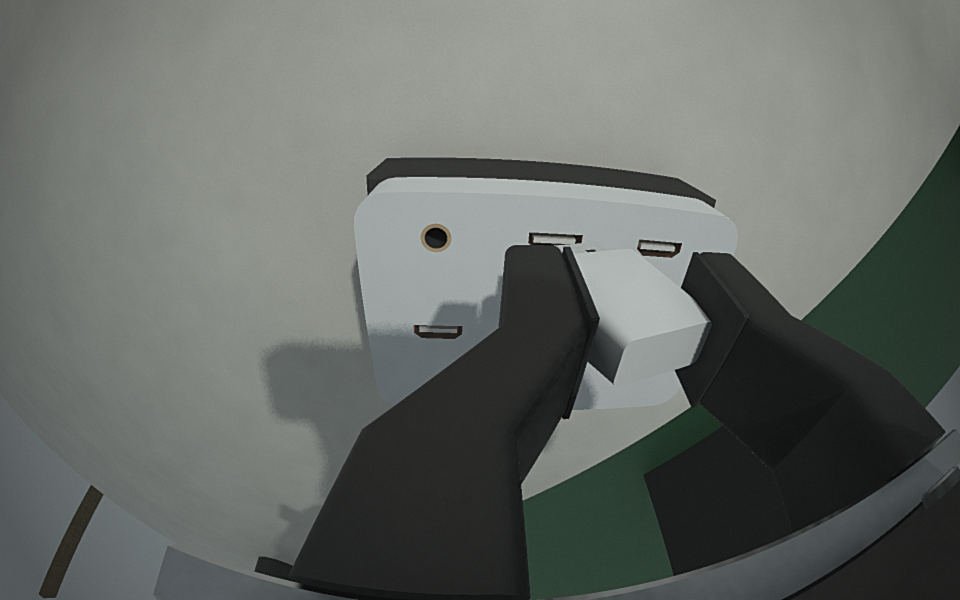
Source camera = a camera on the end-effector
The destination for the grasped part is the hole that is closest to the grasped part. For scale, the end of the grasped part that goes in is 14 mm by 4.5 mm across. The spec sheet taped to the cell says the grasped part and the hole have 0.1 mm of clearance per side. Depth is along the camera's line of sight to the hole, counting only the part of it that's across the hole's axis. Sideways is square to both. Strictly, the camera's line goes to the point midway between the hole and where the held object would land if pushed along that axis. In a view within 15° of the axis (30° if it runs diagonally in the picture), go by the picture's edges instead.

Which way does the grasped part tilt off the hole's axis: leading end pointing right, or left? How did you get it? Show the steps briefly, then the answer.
Leading end at (567, 253)
30 mm back along its center line: (651, 337)
If it were straight, that would be at (610, 339)
The difference has a component of 39.2 px right
At about 6.48 px/mm, that's 39.2 / 6.48 = 6.0 mm
Its tail end leans asin(6.0 / 30) = 12° that way, so its leading end points left
So: Left
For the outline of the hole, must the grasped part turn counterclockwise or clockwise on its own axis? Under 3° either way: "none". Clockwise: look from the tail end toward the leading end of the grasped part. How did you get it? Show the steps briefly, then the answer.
Across its leading end, its midline runs from (566, 262) to (568, 243)
Matched to the hole, that would run from (566, 262) to (569, 243)
So it's rolled about 2° counterclockwise
So: none
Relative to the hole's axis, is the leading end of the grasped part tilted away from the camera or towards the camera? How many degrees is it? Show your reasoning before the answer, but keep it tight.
Leading end at (567, 253)
30 mm back along its center line: (651, 337)
If it were straight, that would be at (610, 339)
The difference has a component of 20.3 px away from the camera
At about 4.72 px/mm, that's 20.3 / 4.72 = 4.3 mm
Its tail end leans asin(4.3 / 30) = 8° that way, so its leading end points towards the camera
So: 8° towards
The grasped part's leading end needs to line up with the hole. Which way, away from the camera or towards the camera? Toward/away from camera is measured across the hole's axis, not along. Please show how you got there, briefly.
Leading end at (567, 253), hole at (555, 242)
Gap along the axis ≈ 16.7 mm
Pushed straight in, it lands at (552, 225)
Its miss has a component of 15.6 px towards the camera
Scale that way ≈ 3.55 px/mm
Offset = 15.6 / 3.55 = 4.4 mm
So: Away
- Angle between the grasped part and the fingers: 15°
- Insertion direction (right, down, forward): [0.00, -0.52, 0.85]
